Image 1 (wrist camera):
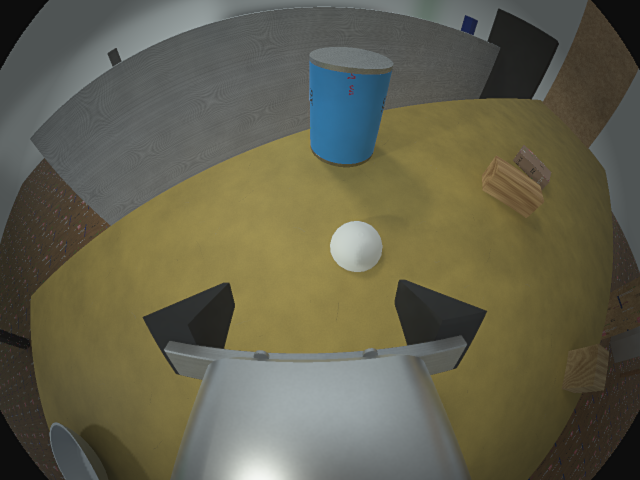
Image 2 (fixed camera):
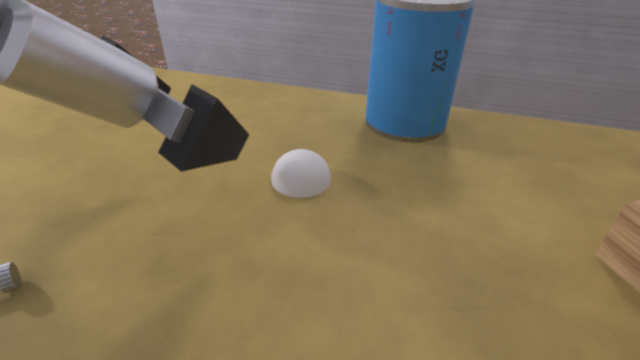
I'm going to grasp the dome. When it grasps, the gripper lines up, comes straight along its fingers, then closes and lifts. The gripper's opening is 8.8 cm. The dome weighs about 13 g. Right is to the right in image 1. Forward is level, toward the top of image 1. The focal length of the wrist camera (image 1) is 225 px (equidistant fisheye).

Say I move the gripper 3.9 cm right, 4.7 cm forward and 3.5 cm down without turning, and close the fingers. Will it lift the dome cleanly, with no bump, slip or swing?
No
